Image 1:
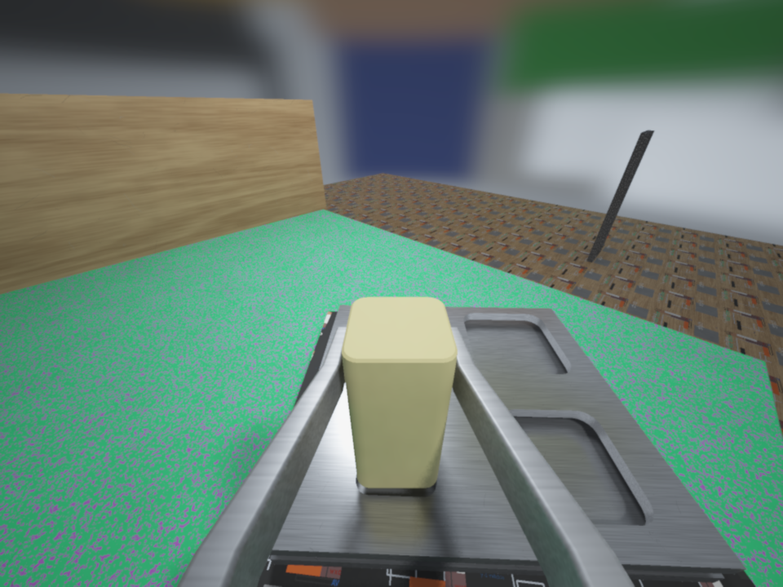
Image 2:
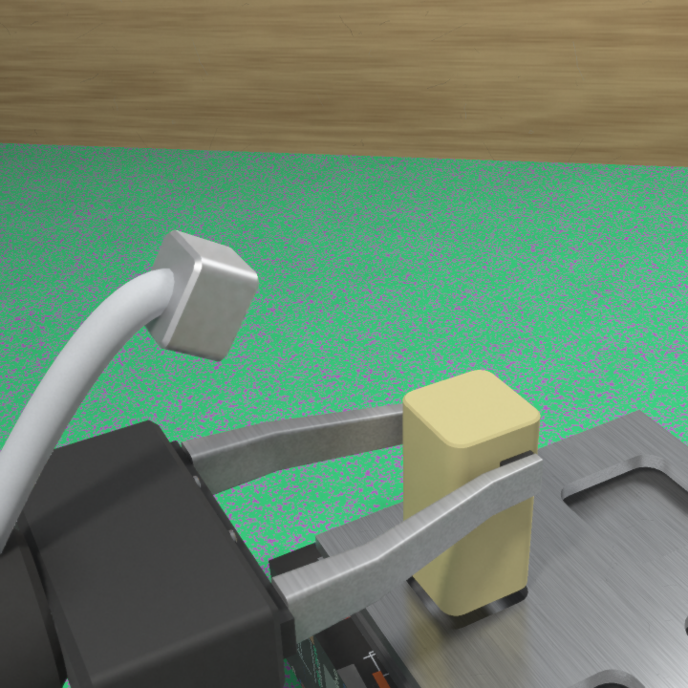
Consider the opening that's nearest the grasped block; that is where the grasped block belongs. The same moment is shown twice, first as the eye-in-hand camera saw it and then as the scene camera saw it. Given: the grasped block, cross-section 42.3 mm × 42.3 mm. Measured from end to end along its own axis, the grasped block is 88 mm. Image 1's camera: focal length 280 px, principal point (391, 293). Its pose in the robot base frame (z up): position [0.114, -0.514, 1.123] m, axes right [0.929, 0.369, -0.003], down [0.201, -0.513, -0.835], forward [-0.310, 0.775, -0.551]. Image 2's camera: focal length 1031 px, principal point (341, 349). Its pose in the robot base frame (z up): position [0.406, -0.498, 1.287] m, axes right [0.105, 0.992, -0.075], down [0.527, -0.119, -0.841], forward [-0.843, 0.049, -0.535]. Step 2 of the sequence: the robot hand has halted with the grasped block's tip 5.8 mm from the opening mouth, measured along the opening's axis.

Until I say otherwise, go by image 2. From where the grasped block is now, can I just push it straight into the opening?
No. Swing the grasped block's upper end 2.1° to the left, pivoting on its lower end. Then push it straight in.
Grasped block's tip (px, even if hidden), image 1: (396, 447)
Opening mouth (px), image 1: (396, 452)
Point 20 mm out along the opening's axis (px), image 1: (396, 433)
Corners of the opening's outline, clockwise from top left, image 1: (363, 417), (430, 419), (438, 497), (353, 494)
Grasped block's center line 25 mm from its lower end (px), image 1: (397, 420)
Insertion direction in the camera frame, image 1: [0.00, 0.83, 0.55]
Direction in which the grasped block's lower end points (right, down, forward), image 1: [0.00, 0.86, 0.51]
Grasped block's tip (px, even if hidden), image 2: (464, 572)
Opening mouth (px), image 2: (464, 581)
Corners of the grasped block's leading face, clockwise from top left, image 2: (400, 560), (477, 529), (530, 584), (450, 619)
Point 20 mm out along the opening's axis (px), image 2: (464, 548)
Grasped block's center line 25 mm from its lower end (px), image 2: (466, 528)
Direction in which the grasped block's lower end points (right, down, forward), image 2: [0.04, 0.85, 0.52]
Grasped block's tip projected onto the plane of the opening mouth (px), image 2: (464, 581)
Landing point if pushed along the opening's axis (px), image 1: (396, 452)
